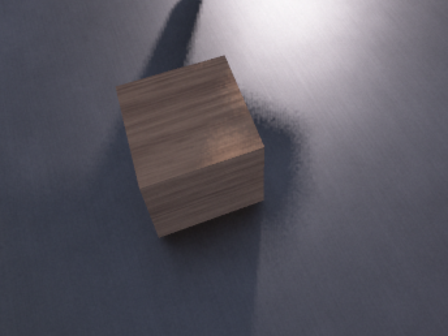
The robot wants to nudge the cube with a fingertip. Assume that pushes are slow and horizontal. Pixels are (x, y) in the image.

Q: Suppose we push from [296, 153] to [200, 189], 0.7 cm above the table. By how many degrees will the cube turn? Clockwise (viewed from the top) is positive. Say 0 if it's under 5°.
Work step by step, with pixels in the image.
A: In the image, it goes mostly left.
The center of mass is at [192, 145]. Projected to the push's height, it's at [195, 163].
The push's line passes below the center of mass.
Pushing left, below the center of mass, turns it clockwise.
Answer: 44
